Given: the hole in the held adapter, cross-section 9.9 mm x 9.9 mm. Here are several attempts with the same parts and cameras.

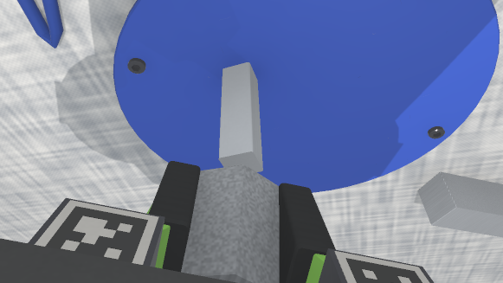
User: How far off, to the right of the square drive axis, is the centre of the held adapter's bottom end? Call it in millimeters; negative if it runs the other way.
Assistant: -1.5
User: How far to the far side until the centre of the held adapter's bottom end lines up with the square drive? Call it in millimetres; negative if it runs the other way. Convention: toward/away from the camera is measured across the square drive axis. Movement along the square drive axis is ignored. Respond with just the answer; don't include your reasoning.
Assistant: -0.6
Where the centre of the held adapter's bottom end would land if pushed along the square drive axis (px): (235, 166)
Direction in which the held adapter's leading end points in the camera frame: [0.10, -0.61, 0.79]

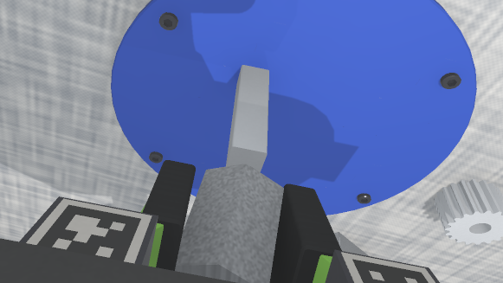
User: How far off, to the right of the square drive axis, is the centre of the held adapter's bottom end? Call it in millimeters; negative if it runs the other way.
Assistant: -0.1
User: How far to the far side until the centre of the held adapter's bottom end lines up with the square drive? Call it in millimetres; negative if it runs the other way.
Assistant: -1.8
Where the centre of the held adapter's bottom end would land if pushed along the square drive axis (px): (245, 165)
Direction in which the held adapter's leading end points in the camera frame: [0.24, -0.55, 0.80]

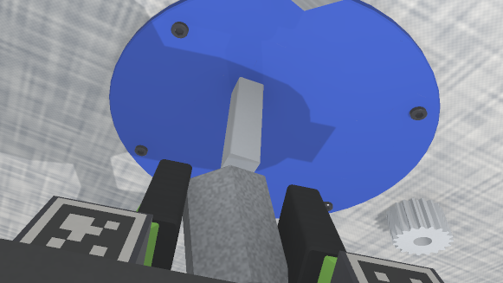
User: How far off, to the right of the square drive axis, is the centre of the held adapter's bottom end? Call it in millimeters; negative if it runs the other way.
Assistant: -4.0
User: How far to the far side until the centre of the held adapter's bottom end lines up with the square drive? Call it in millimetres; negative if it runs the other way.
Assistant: 10.1
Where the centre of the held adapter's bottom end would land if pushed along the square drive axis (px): (228, 143)
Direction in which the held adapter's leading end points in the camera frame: [-0.16, -0.69, 0.71]

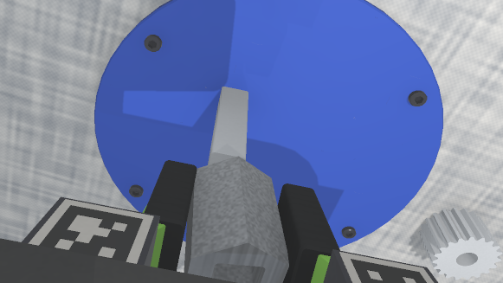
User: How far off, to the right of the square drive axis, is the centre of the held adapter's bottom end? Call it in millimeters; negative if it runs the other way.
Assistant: 1.6
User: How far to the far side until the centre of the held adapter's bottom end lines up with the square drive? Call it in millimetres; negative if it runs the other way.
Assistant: -0.3
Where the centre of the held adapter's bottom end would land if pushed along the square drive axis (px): (231, 169)
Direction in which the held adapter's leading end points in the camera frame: [-0.06, -0.44, 0.90]

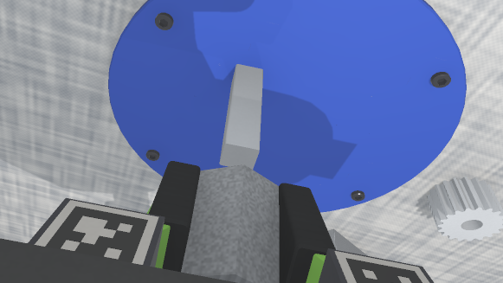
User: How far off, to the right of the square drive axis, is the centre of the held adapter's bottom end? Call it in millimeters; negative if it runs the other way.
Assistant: 0.0
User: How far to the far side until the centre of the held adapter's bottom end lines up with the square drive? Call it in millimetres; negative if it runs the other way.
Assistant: 0.0
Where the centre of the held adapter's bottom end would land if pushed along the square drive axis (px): (238, 157)
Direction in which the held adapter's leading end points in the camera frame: [0.10, -0.61, 0.79]

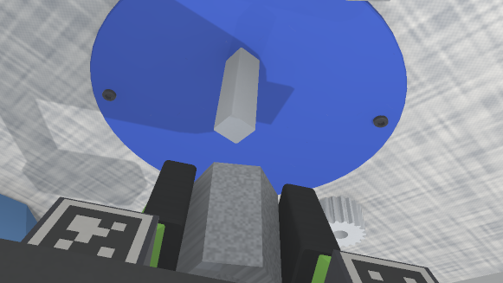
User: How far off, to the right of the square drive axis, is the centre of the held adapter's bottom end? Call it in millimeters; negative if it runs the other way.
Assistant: 1.8
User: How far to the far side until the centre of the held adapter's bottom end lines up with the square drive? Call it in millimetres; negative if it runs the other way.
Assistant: 3.1
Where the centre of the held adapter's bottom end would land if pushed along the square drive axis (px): (240, 123)
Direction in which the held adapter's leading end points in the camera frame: [0.05, -0.53, 0.84]

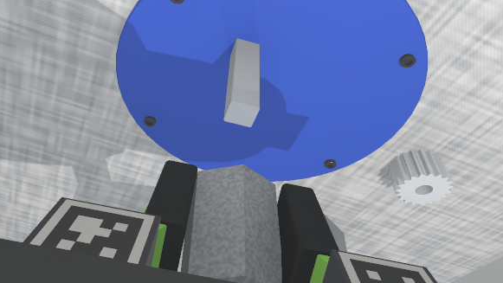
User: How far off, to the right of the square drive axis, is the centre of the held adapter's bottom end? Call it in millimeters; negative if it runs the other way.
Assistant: -1.5
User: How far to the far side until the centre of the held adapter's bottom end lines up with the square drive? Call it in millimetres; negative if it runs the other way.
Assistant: 3.7
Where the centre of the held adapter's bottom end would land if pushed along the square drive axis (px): (237, 105)
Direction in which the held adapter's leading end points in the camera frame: [0.01, -0.63, 0.78]

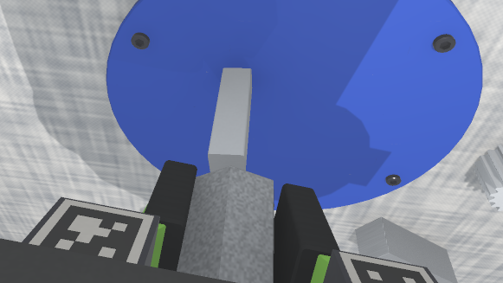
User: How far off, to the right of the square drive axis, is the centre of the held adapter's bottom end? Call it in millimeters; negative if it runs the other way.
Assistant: 2.8
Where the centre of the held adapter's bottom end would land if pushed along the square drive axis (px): (237, 166)
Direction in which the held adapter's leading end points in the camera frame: [0.09, -0.66, 0.74]
